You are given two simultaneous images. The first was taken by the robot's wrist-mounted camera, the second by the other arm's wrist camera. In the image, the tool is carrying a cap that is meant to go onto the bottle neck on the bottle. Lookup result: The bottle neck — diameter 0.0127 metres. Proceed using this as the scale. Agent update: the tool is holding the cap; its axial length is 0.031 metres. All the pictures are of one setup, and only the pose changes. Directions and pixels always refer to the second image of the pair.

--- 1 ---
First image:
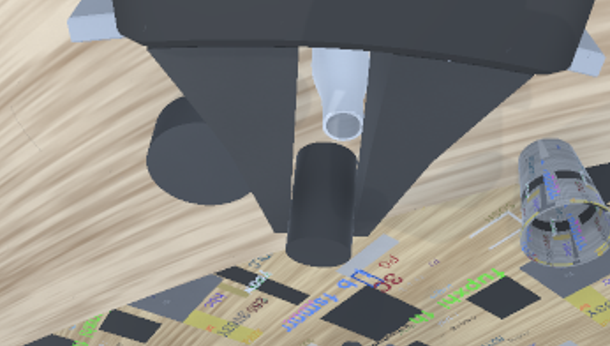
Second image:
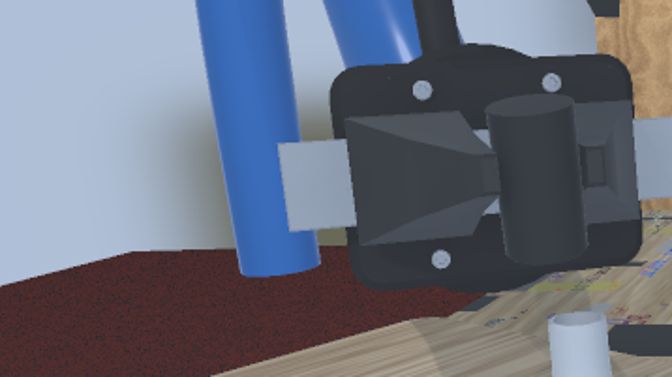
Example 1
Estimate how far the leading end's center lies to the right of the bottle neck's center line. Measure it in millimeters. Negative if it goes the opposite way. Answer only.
-4.9

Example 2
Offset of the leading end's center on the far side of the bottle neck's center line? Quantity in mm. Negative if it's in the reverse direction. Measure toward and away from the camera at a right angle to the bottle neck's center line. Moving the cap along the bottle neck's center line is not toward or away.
-0.8

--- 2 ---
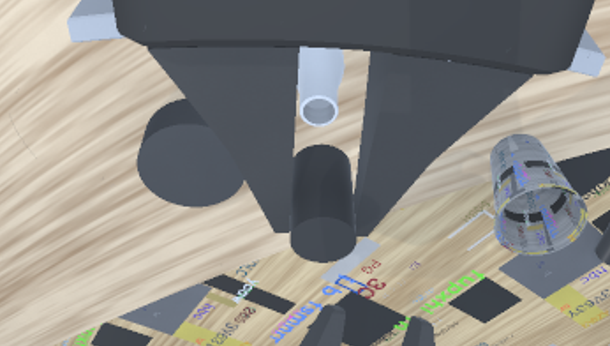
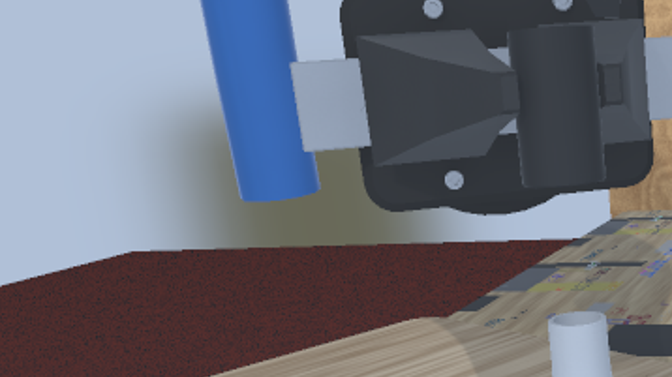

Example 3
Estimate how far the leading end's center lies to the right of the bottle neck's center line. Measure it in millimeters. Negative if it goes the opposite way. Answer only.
0.0

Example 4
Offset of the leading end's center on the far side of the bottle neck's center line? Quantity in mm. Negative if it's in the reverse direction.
0.0

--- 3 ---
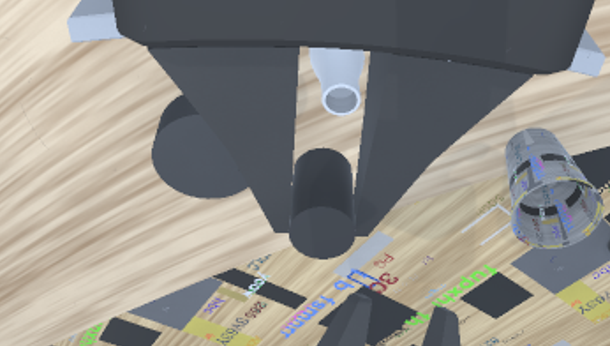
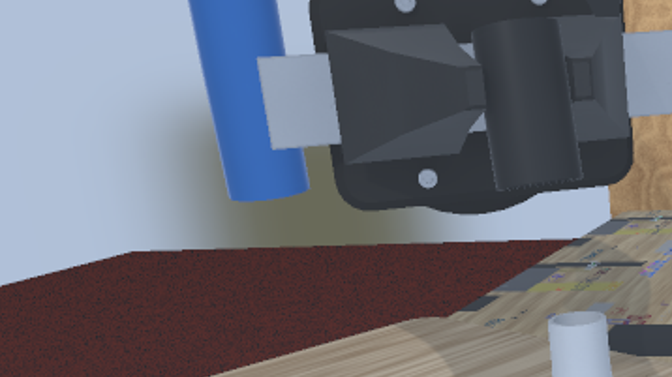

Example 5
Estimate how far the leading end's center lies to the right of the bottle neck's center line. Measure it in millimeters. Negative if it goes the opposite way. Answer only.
-4.9

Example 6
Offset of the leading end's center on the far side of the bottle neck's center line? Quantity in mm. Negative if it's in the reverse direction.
-7.8

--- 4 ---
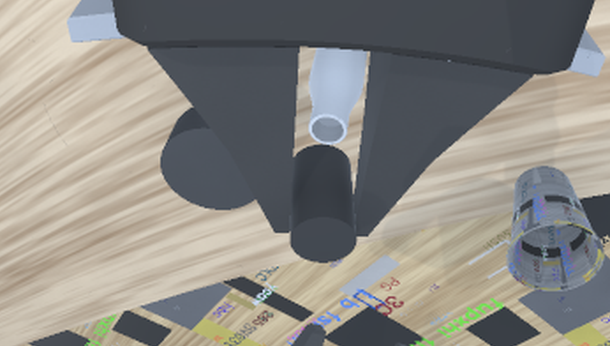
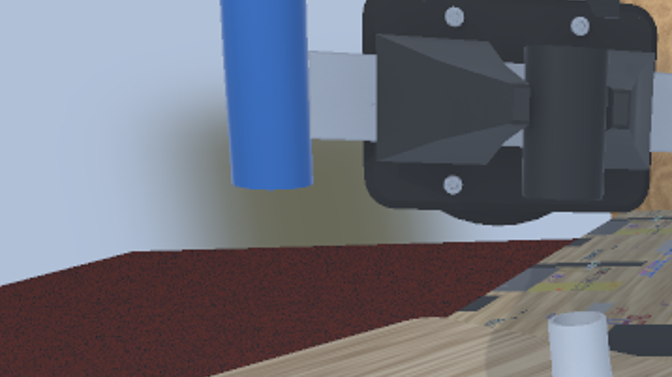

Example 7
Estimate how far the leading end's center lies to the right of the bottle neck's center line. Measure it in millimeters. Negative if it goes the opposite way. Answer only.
-0.7

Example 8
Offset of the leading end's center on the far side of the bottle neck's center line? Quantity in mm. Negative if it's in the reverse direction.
4.8

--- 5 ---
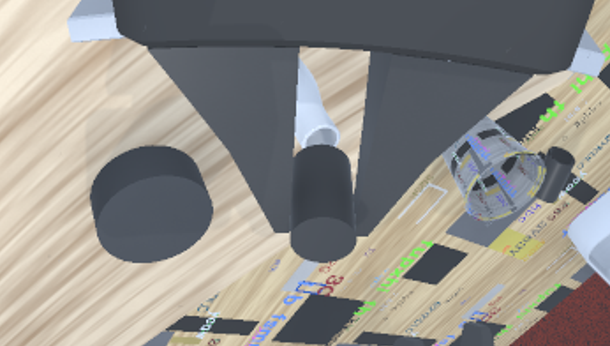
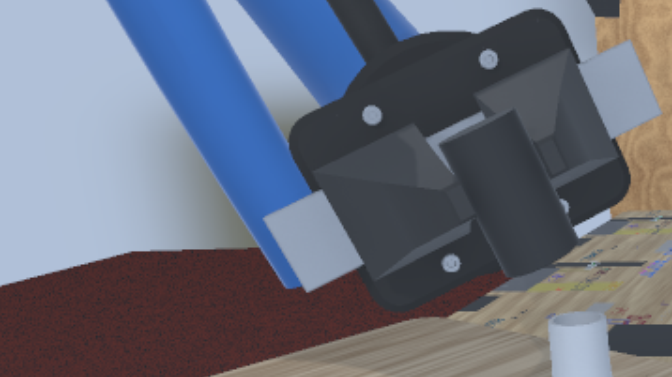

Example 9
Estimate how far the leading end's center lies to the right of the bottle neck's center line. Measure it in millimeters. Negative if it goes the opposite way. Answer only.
-6.0

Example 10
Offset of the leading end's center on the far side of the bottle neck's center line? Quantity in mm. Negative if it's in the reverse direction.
0.8
